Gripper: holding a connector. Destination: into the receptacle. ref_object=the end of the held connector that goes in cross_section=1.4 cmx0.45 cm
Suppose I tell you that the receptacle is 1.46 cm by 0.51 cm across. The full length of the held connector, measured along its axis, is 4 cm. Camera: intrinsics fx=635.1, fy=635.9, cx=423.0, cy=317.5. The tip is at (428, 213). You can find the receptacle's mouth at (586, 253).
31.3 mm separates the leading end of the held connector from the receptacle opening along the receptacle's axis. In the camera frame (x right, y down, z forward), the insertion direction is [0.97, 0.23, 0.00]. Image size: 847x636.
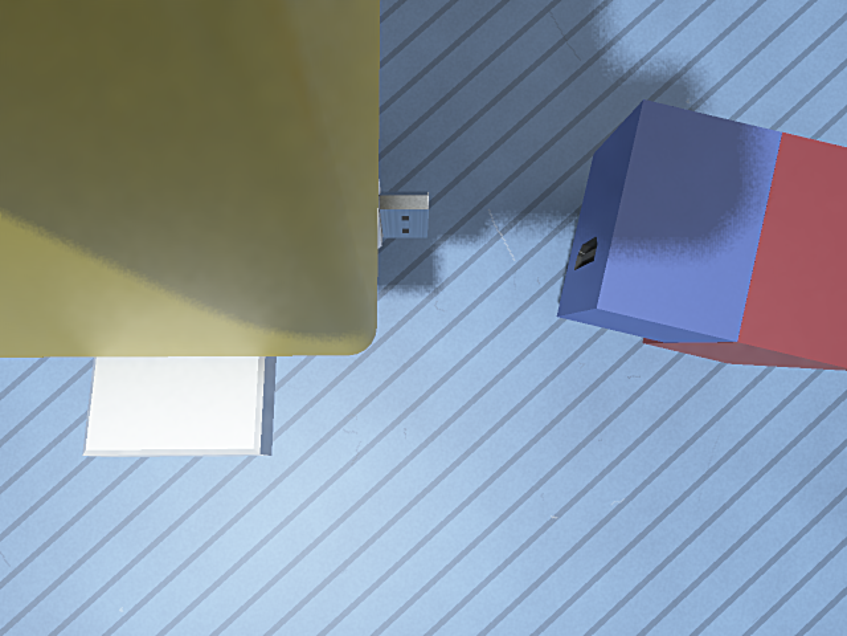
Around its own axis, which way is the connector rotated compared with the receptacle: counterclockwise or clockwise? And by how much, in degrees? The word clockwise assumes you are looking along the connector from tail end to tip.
Counterclockwise, 11 degrees
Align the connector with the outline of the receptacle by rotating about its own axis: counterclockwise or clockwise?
Clockwise
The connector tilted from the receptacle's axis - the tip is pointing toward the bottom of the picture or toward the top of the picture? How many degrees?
Up, 13 degrees
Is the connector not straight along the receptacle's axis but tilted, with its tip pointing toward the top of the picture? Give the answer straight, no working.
Yes
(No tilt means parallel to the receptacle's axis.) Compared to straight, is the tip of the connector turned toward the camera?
No
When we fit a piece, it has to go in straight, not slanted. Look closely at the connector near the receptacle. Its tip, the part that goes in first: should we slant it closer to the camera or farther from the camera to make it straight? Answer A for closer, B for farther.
A
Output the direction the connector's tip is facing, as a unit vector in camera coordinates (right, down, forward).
[1.00, 0.00, 0.02]
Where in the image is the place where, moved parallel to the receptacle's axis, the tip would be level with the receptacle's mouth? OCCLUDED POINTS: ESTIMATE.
(589, 251)
